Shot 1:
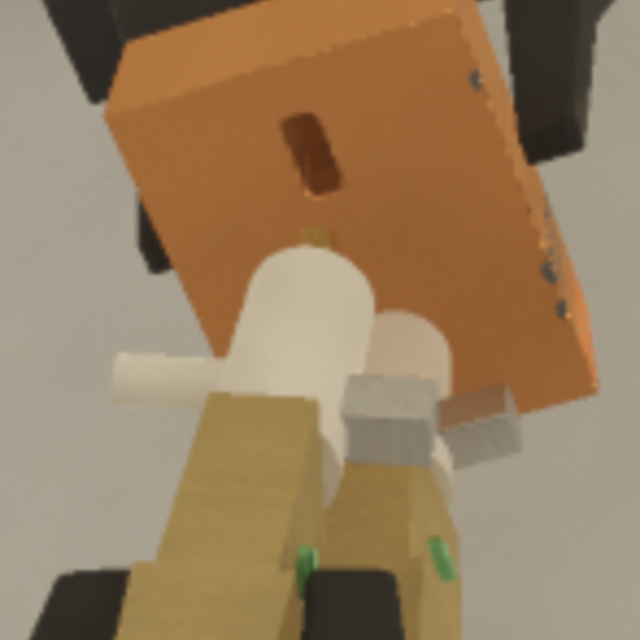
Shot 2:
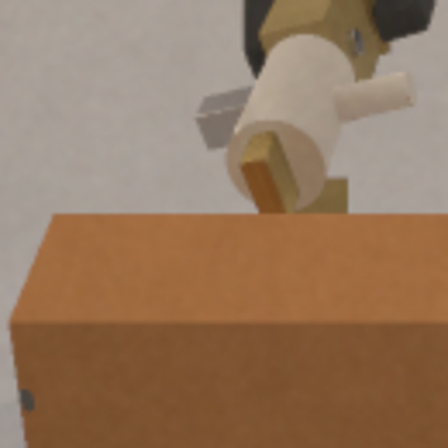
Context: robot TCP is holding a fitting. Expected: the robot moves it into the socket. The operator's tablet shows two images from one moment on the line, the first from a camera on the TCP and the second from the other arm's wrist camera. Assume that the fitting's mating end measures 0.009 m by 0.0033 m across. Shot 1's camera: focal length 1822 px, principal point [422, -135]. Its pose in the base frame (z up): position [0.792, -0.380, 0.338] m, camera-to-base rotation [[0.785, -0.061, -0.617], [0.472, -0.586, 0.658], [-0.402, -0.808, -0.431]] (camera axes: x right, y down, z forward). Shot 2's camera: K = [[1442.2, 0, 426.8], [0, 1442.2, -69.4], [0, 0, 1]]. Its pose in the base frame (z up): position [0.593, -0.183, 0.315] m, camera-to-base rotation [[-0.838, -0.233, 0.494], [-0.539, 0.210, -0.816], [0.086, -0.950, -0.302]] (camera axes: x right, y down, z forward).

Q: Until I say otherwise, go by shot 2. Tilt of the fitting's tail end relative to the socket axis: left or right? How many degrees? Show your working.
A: Leading end at [265, 193]
30 mm back along its center line: [315, 63]
If it were straight, that would be at [289, 63]
The difference has a component of 25.7 px right
At about 7.81 px/mm, that's 25.7 / 7.81 = 3.3 mm
Its tail end leans asin(3.3 / 30) = 6° that way, so its leading end points left
Answer: 6 degrees right
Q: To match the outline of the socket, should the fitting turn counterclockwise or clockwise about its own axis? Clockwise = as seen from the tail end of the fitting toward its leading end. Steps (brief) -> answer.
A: Across its leading end, its midline runs from [252, 196] to [278, 191]
Matched to the socket, that would run from [251, 193] to [279, 194]
So it's rolled about 18° clockwise
Answer: counterclockwise
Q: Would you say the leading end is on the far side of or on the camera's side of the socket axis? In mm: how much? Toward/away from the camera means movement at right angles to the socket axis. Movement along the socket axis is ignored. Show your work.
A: Shot 2: leading end at [265, 193], socket at [265, 309]
Shot 1: leading end at [321, 265], socket at [312, 155]
Let g be the gap along the axis, d the offset away from shot 2's camera, and s the offset to the right in shot 2
s ≈ -2.1 mm
In shot 2 it looks 12.1 mm out along the axis: 0.62 g - 0.79 d - 0.01 s = 12.1
In shot 1 it looks 9.8 mm out along the axis: 0.52 g + 0.69 d + 0.51 s = 9.8
Solving: g = 20.2 mm, d = 0.5 mm
Answer: 0.5 mm to the far side
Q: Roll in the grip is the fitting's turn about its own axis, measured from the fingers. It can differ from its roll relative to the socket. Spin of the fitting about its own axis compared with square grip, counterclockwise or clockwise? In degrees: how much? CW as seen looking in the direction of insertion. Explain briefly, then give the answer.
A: Across its leading end, its midline runs from [252, 196] to [278, 191]
Square in the fingers, that would run from [252, 196] to [278, 191]
So it's rolled about 0°
Answer: 0 degrees
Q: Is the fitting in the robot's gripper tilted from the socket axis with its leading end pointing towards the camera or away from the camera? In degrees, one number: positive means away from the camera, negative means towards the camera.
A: 1
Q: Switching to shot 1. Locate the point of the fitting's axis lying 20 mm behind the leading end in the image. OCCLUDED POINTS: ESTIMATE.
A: [283, 413]
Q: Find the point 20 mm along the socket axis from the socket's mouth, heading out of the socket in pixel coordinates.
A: [299, 269]
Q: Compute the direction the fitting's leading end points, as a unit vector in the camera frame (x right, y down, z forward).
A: [0.11, -0.41, 0.91]
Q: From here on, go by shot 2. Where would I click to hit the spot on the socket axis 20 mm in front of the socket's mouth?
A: [284, 193]
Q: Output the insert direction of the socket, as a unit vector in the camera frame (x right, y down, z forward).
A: [0.00, 0.39, -0.92]
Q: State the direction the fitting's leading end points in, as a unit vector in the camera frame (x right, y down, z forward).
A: [-0.11, 0.39, -0.91]
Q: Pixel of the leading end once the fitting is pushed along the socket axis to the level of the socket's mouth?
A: [243, 310]
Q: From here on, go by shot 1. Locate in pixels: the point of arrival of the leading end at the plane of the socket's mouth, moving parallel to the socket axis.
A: [332, 151]
